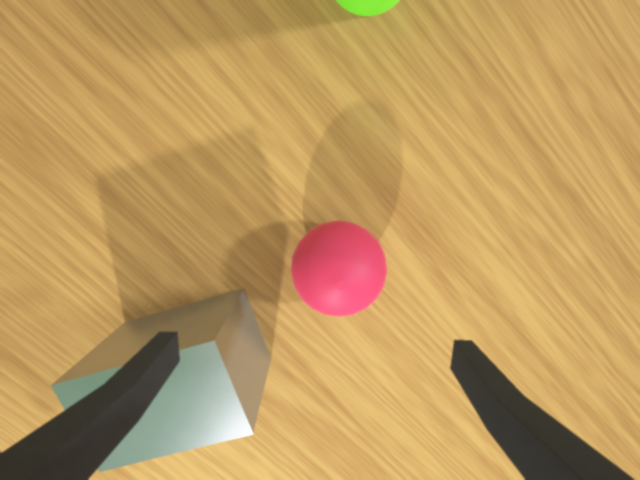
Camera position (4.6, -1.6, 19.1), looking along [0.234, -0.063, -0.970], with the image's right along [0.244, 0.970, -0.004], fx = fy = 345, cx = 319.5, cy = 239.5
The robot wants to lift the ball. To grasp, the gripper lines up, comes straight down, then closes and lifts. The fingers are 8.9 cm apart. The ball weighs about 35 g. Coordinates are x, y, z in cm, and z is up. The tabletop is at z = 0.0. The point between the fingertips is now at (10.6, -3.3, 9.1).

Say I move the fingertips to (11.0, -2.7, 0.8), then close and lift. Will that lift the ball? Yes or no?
Yes
